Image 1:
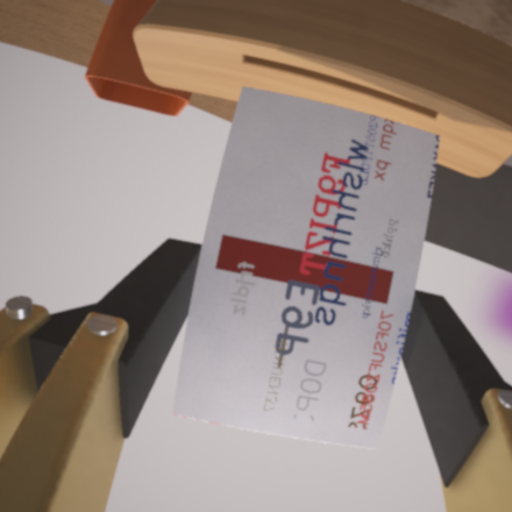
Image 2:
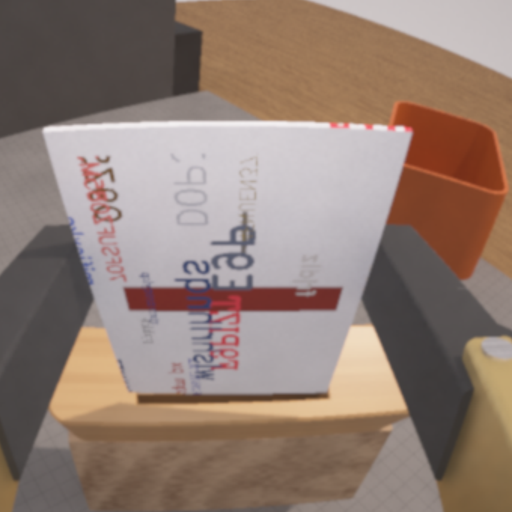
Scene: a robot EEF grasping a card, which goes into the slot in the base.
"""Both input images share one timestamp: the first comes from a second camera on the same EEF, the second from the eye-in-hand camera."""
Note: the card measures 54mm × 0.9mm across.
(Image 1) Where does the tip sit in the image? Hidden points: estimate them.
(344, 107)

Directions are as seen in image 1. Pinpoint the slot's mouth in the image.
(340, 83)

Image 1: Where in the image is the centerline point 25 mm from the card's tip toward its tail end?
(326, 196)

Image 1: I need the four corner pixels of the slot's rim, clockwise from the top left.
(243, 55), (439, 113), (435, 119), (243, 62)

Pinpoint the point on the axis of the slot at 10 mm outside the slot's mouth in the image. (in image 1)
(331, 108)

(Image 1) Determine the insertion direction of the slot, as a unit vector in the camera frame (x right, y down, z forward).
[0.28, -0.94, 0.20]

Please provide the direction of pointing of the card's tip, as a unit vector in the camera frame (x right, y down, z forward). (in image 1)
[0.20, -0.98, -0.04]

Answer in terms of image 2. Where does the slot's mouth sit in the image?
(234, 397)

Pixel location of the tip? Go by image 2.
(227, 392)

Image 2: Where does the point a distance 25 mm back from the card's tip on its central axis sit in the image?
(227, 345)

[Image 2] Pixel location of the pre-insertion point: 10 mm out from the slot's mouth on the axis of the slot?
(239, 390)

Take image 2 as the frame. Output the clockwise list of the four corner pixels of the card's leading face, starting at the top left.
(133, 389), (321, 389), (321, 392), (133, 392)

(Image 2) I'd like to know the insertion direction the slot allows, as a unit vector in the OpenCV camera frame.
[-0.11, 0.41, 0.91]

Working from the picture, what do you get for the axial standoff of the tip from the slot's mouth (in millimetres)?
8.6

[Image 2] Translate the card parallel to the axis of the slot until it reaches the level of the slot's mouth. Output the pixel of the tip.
(224, 398)

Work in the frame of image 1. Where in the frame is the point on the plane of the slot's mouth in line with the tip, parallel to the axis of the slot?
(351, 86)

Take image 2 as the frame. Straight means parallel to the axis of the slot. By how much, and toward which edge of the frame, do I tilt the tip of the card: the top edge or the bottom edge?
13.2° toward the top edge

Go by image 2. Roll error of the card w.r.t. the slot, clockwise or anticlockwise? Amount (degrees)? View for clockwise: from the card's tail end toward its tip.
3.6 degrees clockwise

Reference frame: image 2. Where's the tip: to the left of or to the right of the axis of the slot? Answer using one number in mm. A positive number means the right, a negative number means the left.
-3.1

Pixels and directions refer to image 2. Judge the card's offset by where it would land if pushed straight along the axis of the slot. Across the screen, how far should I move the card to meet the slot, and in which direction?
3.1 mm to the right

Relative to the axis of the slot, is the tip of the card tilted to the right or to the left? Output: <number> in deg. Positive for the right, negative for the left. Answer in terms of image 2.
6.2

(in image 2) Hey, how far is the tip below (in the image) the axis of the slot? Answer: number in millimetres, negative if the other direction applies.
0.4

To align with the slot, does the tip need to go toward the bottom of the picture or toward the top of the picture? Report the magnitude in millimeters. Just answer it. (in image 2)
0.4 mm up

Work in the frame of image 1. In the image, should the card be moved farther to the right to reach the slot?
No
